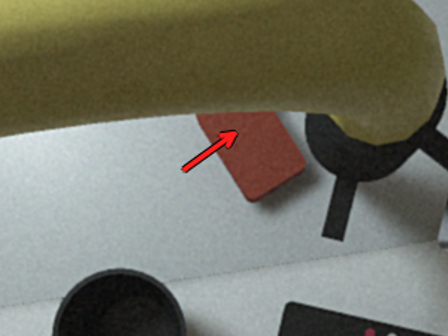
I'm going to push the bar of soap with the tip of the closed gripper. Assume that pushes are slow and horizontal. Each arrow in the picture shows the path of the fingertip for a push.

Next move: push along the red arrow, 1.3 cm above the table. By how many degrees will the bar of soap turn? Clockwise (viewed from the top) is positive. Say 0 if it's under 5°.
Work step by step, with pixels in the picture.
The push goes from [184, 169] to [234, 133].
In the picture, it goes mostly right.
The center of mass is at [250, 141].
The push's line passes above the center of mass.
Pushing right, above the center of mass, turns it clockwise.
Answer: 24
